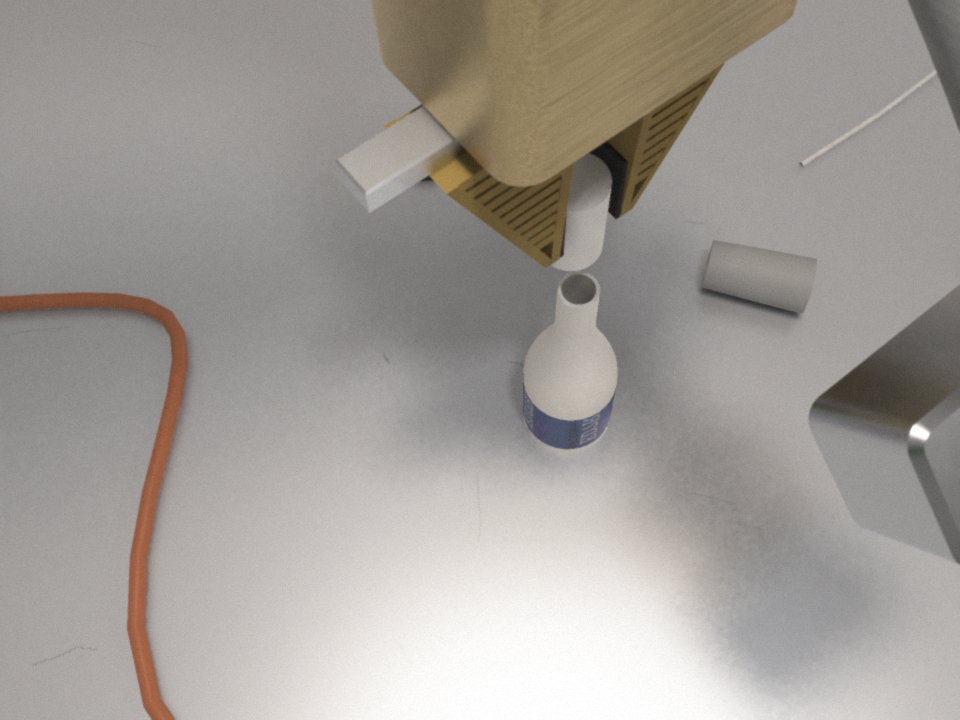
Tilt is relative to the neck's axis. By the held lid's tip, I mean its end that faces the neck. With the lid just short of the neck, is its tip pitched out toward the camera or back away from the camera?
Back away from the camera
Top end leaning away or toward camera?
toward
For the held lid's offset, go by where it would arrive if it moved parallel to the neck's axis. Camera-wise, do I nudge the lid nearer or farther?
nearer
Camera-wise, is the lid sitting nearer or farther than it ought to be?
farther
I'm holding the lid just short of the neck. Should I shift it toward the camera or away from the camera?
I should shift it toward the camera.
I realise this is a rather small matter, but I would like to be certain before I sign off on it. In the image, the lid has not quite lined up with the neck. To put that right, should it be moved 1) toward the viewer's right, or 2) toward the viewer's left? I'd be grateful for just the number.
1
